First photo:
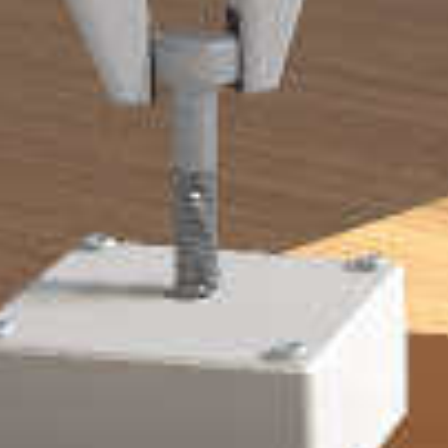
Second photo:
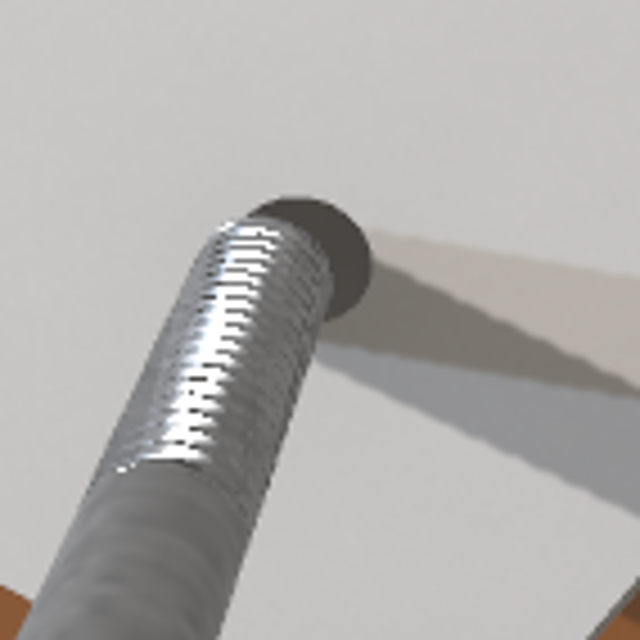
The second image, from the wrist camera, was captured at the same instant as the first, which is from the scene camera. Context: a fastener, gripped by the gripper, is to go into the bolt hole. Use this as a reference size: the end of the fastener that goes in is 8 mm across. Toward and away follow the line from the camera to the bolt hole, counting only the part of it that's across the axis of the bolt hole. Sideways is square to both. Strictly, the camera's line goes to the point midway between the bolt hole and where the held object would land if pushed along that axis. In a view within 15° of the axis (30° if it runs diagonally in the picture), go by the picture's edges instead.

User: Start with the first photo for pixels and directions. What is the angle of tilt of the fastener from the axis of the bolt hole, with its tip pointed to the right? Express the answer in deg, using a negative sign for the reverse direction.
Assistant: -1.1

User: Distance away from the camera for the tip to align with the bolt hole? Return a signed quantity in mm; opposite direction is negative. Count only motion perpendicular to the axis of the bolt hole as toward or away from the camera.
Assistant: -1.3

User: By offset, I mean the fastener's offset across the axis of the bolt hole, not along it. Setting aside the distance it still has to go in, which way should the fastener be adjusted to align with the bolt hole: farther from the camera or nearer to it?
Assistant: Nearer

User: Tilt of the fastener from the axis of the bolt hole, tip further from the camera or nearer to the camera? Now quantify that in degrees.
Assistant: Nearer, 0.5°
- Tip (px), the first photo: (196, 290)
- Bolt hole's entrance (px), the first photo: (187, 294)
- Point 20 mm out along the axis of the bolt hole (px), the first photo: (183, 185)
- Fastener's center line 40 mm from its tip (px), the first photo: (193, 70)
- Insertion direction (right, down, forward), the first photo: [-0.04, 0.92, 0.40]
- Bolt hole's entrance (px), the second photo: (300, 261)
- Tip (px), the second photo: (265, 274)
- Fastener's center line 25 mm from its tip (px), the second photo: (150, 563)
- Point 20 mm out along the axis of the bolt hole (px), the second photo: (230, 476)
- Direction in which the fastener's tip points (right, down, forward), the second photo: [0.02, -0.34, 0.94]
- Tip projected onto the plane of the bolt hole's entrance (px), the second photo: (266, 272)
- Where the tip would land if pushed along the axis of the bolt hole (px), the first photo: (196, 291)
